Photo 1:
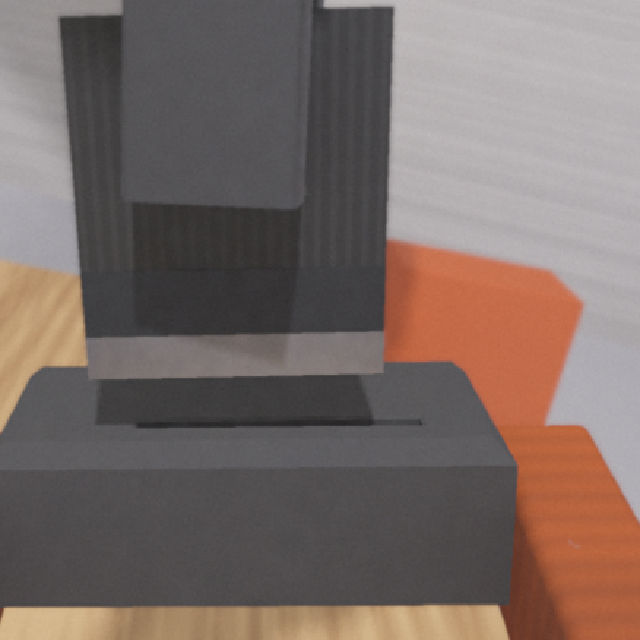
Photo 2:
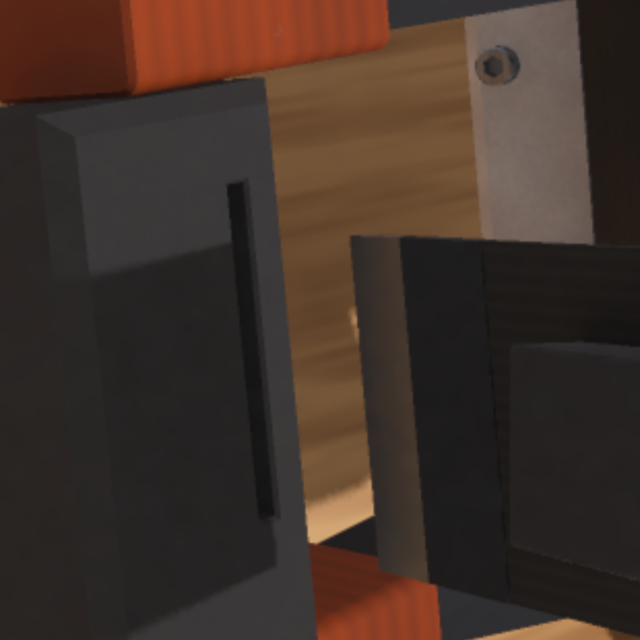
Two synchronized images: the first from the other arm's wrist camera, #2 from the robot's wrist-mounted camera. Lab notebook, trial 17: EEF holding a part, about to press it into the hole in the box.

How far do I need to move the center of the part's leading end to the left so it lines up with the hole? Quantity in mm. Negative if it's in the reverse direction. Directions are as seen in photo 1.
-4
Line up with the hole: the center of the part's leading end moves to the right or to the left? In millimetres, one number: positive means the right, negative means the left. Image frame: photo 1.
+4
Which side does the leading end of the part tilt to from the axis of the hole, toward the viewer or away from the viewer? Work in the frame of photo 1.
Away
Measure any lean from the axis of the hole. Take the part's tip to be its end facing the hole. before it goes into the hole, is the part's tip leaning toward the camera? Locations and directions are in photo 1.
no
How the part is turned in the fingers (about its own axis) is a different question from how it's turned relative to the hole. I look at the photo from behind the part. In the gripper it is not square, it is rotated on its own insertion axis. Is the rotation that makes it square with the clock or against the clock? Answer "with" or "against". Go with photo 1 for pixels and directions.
with
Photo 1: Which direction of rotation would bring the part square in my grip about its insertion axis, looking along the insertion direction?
Clockwise
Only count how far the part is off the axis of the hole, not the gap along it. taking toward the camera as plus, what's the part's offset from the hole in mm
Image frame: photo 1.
+4 mm
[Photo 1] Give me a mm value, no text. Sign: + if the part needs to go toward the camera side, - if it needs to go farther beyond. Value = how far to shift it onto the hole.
-4
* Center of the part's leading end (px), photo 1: [235, 374]
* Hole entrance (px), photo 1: [278, 421]
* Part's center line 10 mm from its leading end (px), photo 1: [232, 268]
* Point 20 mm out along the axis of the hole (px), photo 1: [277, 212]
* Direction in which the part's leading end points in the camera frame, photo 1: [0.03, 0.93, 0.36]
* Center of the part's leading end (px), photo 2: [368, 403]
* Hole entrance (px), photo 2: [253, 353]
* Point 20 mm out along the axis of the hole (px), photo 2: [490, 390]
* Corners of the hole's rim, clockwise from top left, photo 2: [229, 184], [245, 181], [277, 516], [261, 521]
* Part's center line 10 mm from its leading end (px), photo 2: [498, 423]
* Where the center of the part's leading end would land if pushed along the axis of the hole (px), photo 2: [299, 391]
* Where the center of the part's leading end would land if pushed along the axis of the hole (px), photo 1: [236, 442]
